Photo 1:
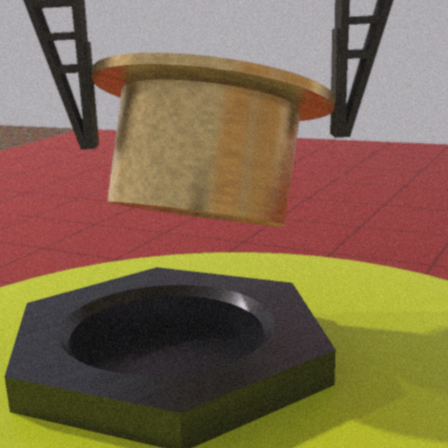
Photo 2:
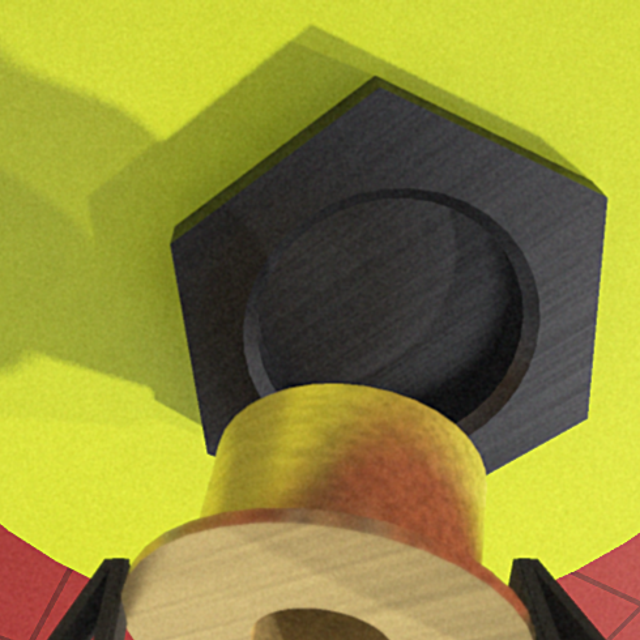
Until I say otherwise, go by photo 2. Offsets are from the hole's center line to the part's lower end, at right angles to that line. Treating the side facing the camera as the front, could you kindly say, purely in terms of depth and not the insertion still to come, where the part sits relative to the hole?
Behind it
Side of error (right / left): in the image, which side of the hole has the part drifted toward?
Left
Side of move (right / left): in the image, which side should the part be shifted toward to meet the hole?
Right
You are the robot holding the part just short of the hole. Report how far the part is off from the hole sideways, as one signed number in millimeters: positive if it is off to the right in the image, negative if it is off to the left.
-9.3 mm
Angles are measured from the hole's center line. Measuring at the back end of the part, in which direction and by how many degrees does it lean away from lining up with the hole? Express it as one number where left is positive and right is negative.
+13.2°
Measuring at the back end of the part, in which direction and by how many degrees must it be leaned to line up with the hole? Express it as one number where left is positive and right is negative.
-13.2°
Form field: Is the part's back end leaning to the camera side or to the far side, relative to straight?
The back end leans 15.6° to the far side.
